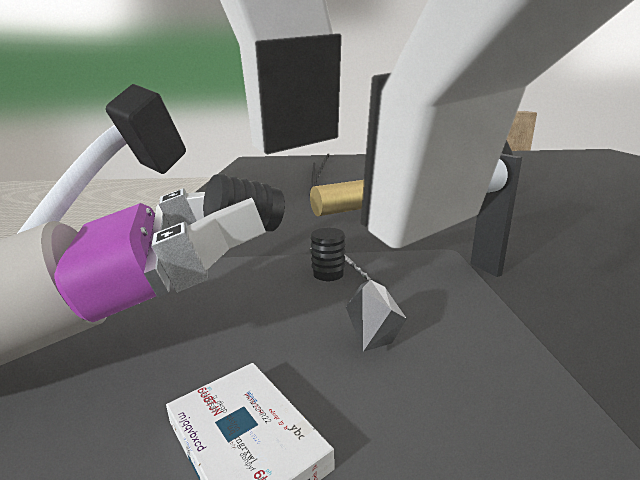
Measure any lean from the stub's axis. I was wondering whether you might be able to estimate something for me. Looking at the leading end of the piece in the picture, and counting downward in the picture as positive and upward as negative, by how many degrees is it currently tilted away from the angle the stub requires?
+17°

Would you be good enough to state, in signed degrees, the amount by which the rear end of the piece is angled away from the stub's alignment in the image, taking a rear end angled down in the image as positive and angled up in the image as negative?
-17°

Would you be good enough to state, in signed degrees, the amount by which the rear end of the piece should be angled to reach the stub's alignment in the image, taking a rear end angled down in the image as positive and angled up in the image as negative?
+17°

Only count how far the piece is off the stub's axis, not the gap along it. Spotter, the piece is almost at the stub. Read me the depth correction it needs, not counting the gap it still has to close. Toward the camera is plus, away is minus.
-4.4 mm

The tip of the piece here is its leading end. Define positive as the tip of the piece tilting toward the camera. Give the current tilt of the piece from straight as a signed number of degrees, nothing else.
-14

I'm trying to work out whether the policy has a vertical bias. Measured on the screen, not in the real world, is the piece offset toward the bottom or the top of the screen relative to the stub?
Bottom

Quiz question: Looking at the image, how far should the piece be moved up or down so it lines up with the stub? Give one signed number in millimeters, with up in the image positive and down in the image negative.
+1.3 mm
